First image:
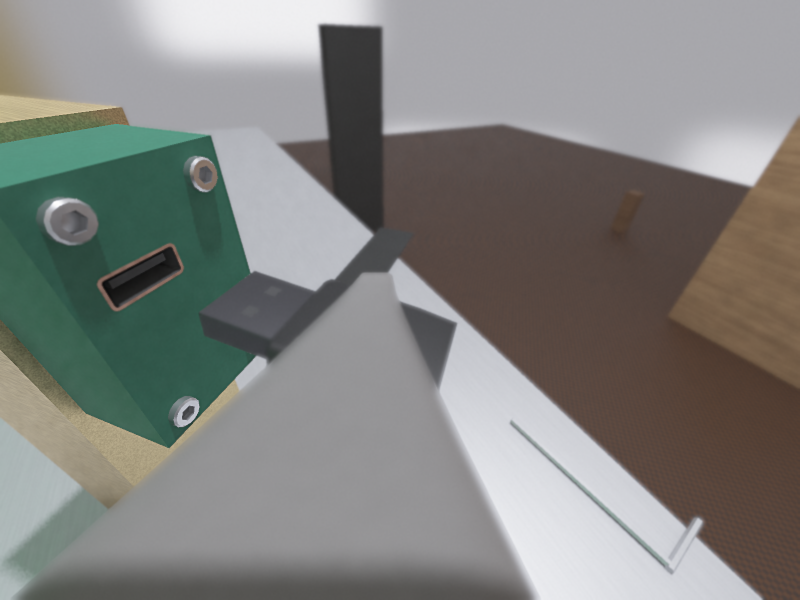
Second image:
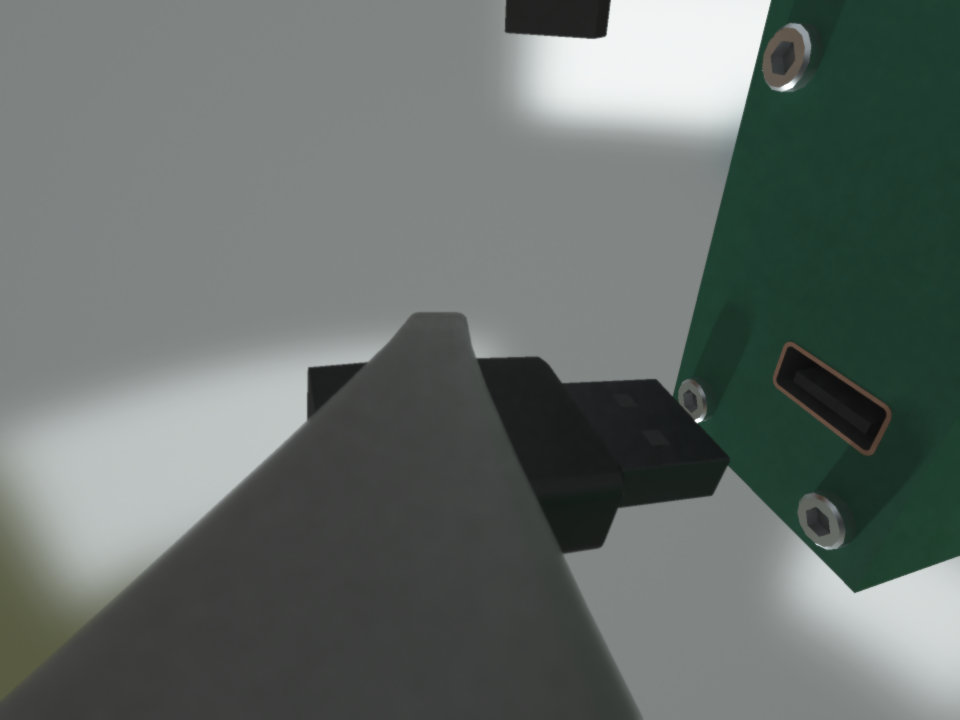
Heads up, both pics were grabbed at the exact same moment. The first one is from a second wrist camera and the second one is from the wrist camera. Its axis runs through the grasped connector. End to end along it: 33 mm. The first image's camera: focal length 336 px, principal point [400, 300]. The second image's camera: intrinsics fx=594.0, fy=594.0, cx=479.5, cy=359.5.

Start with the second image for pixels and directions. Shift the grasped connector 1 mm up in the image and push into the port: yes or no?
No. Swing the grasped connector's back end 7° down in the image and 5° away from the camera, pivoting on its leading end. Then make that move, and slide it straight in.

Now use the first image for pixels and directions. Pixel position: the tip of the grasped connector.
[230, 300]

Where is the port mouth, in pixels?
[145, 275]

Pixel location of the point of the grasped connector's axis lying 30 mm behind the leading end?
[418, 367]

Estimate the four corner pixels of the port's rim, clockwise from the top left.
[99, 282], [171, 245], [181, 269], [116, 309]

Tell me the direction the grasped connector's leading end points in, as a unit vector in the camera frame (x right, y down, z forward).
[-0.94, -0.31, 0.14]

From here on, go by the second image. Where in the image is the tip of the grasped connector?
[683, 433]

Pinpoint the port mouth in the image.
[826, 395]

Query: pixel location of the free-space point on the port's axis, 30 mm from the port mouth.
[562, 454]

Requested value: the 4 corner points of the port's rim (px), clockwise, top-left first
[788, 344], [889, 411], [868, 453], [775, 382]

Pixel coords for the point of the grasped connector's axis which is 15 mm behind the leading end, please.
[538, 445]

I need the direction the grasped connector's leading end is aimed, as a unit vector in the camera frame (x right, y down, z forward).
[0.94, -0.03, 0.34]

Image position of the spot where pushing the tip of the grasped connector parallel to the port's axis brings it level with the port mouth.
[831, 399]

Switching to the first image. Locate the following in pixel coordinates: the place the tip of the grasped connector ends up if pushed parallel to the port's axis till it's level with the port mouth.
[141, 277]

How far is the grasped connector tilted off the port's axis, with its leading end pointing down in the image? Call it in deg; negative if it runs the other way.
-5
